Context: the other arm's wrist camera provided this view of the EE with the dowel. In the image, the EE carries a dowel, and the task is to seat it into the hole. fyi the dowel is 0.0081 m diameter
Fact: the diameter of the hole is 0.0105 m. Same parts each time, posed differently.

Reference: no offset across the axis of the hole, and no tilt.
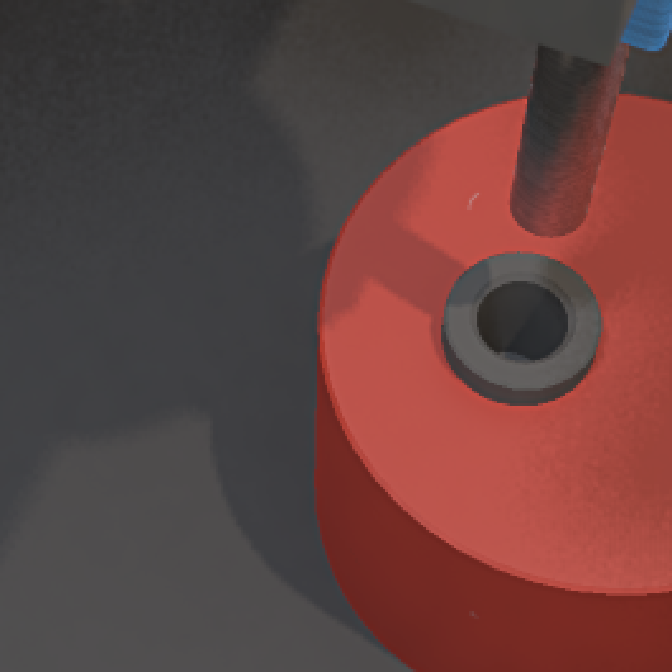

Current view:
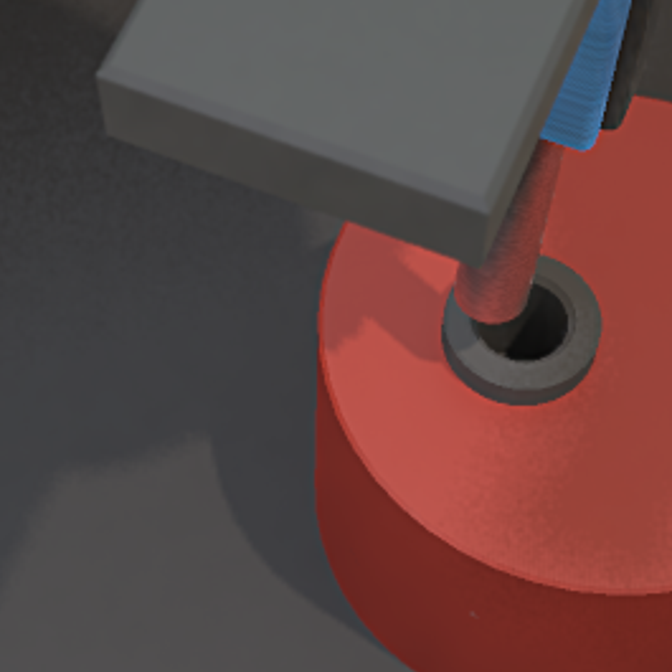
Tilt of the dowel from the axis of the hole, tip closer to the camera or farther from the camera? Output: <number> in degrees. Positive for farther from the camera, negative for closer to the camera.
-3

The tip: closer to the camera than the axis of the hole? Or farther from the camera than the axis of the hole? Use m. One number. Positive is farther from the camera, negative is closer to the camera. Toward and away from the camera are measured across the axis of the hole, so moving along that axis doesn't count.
-0.004

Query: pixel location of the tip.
(491, 291)

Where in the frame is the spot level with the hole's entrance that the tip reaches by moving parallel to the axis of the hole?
(481, 340)

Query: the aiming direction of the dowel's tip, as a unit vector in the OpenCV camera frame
[-0.01, 0.48, 0.88]

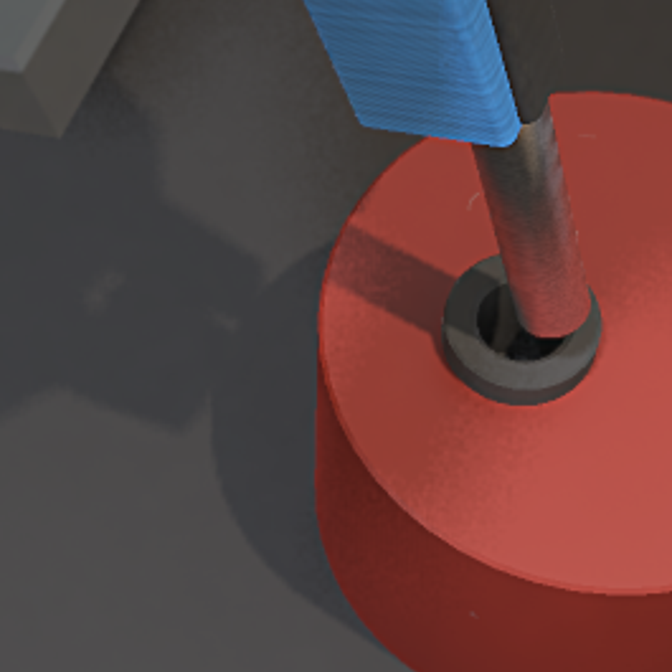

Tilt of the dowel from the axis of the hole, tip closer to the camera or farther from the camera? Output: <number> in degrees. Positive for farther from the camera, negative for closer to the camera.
-2

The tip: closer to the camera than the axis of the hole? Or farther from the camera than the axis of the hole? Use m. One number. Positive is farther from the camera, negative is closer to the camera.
-0.002

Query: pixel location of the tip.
(553, 306)

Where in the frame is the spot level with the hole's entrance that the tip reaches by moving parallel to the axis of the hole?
(544, 341)

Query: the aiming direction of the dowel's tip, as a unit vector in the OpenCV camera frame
[0.26, 0.51, 0.82]

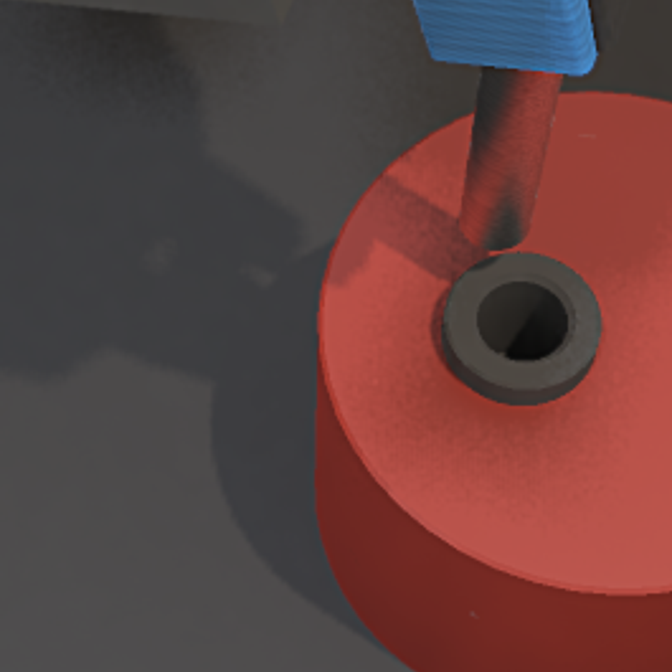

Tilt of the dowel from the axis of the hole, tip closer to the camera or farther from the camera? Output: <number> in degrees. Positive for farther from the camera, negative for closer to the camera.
0

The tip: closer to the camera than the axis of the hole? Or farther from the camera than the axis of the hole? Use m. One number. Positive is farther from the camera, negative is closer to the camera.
0.008

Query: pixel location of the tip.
(495, 220)

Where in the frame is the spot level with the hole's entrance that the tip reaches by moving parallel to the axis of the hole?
(489, 252)

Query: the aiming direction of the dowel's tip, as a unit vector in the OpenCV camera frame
[0.02, 0.43, 0.90]

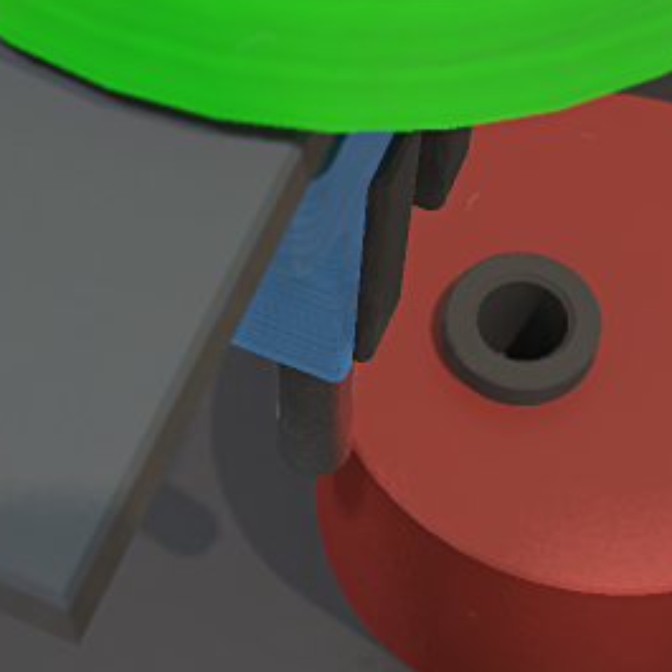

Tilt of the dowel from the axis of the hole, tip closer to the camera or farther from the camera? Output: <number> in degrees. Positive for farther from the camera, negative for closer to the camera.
0

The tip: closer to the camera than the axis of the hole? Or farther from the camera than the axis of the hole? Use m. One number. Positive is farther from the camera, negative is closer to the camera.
-0.020

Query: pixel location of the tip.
(314, 442)

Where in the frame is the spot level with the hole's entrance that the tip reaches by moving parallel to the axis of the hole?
(314, 447)

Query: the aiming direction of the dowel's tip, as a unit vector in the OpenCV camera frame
[0.02, 0.43, 0.90]

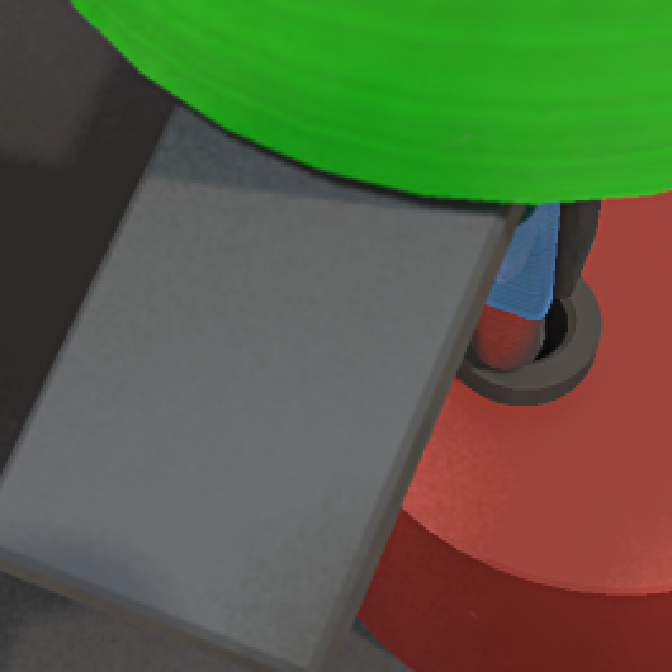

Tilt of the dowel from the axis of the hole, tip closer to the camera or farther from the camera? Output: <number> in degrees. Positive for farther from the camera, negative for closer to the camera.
9

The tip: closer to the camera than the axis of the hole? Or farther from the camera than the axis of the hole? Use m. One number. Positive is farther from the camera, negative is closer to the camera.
-0.004

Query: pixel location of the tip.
(506, 335)

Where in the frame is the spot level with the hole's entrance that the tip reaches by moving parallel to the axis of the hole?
(505, 344)

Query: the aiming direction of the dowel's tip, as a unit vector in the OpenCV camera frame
[0.12, 0.30, 0.95]

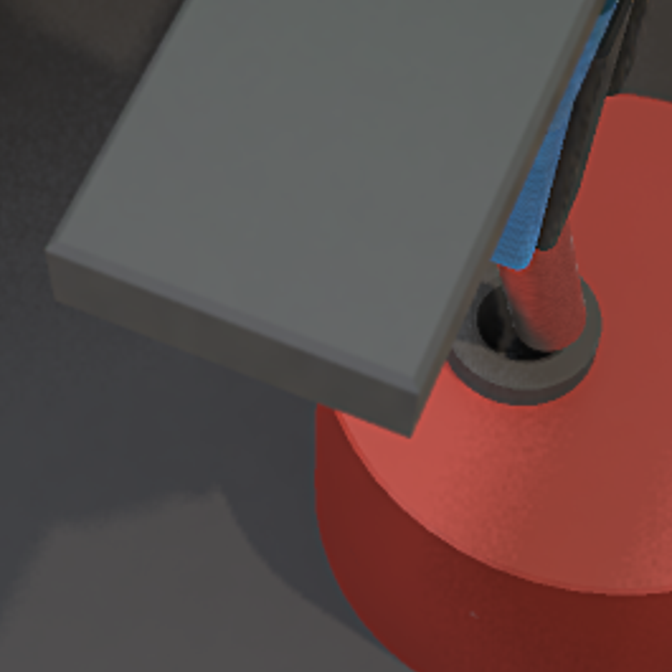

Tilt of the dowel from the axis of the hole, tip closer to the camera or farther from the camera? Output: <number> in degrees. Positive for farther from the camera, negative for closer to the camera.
7

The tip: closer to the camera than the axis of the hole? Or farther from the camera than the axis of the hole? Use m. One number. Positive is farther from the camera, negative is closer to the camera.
-0.001

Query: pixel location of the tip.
(549, 317)

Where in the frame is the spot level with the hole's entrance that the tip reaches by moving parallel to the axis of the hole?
(545, 334)

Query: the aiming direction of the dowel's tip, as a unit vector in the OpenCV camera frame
[0.24, 0.36, 0.90]

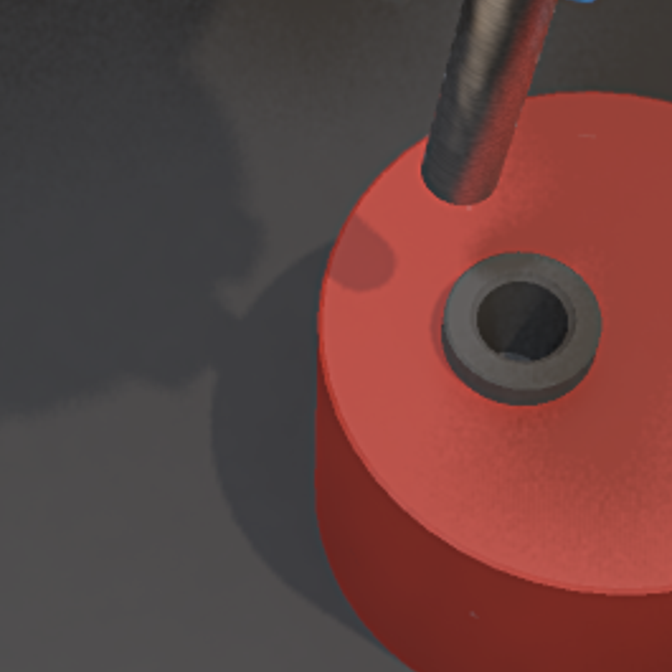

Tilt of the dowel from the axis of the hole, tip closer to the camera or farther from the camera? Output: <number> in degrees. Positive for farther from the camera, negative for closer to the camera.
-2

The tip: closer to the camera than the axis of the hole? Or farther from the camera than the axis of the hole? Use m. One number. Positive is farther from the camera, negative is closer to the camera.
0.001

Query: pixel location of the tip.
(460, 172)

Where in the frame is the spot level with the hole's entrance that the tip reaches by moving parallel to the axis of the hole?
(443, 293)

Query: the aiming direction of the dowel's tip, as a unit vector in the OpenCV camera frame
[-0.07, 0.44, 0.89]
